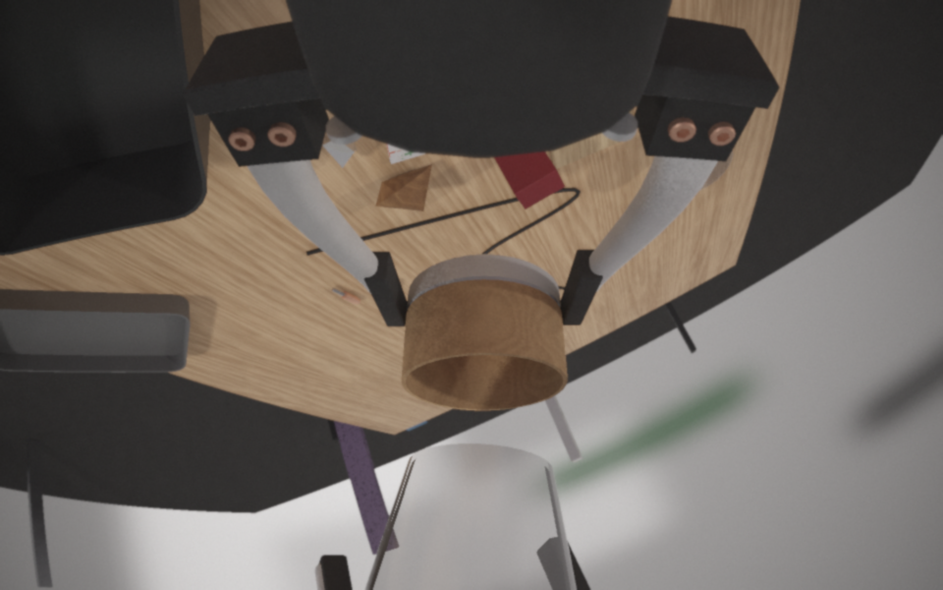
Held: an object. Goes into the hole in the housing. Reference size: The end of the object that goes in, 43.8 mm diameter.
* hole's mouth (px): (484, 386)
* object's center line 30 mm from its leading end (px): (473, 568)
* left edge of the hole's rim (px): (406, 386)
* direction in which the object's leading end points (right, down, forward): [0.07, -0.76, 0.65]
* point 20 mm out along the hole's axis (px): (484, 448)
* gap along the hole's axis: 27 mm
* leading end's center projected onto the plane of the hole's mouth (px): (480, 388)

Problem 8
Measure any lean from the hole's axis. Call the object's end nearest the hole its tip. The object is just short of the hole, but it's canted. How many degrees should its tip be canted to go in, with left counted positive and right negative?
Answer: +3°

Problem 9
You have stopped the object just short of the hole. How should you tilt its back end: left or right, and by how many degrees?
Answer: Right, 3°

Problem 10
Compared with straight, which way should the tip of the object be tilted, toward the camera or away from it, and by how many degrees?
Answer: Toward the camera, 10°

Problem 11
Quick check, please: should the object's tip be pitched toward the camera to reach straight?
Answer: Yes

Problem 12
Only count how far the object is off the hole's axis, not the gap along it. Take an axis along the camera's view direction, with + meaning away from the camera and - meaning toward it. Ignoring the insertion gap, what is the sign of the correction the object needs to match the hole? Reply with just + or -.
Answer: -

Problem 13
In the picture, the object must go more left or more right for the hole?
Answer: More right

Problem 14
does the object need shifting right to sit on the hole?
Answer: yes
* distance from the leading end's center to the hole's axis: 3 mm
